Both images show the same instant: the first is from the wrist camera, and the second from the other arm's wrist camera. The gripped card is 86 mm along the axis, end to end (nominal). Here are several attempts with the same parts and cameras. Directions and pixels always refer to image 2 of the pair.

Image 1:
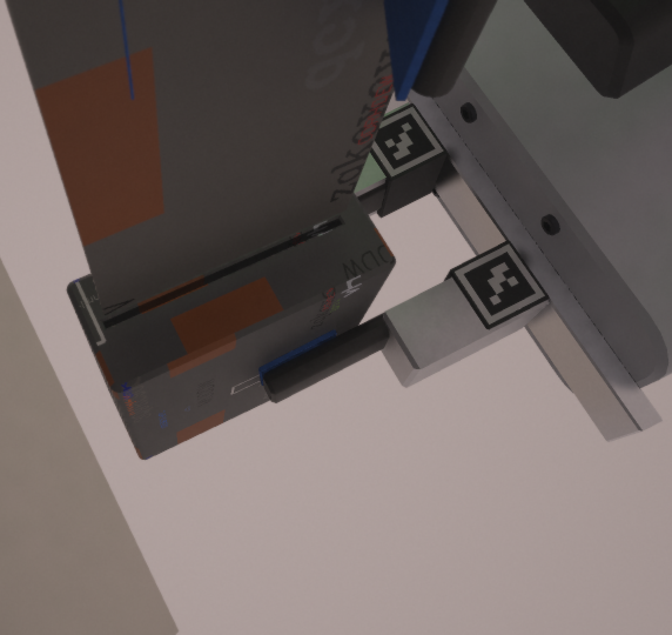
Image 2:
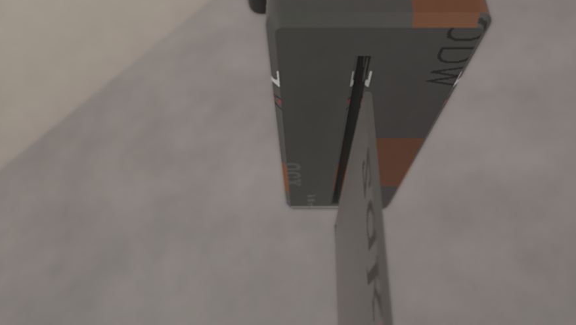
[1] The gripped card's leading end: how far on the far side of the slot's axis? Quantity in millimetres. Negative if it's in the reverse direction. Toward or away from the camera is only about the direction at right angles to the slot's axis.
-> -0.3

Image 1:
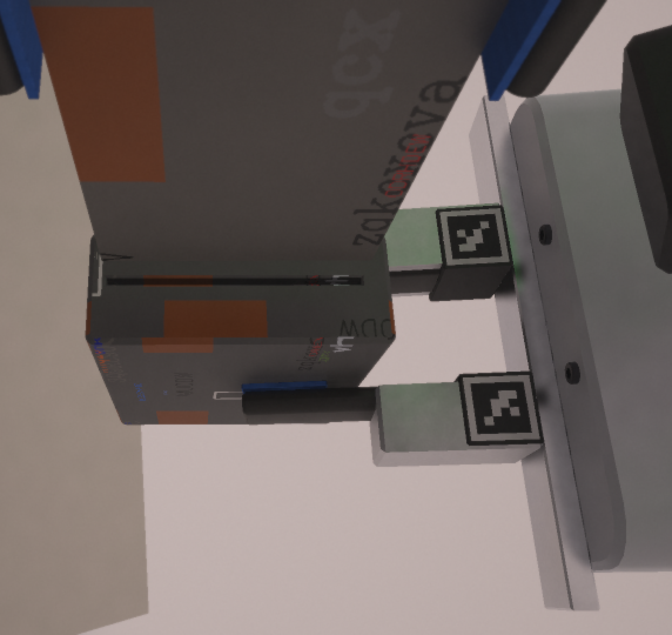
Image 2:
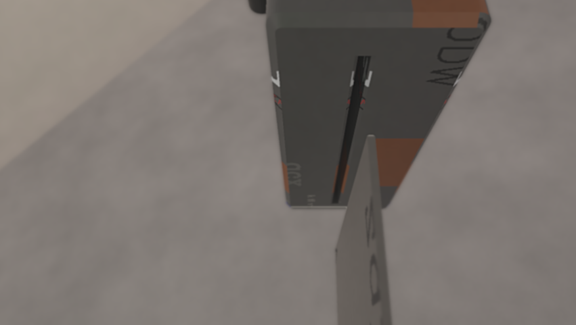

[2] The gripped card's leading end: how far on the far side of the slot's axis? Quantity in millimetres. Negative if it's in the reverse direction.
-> 0.0
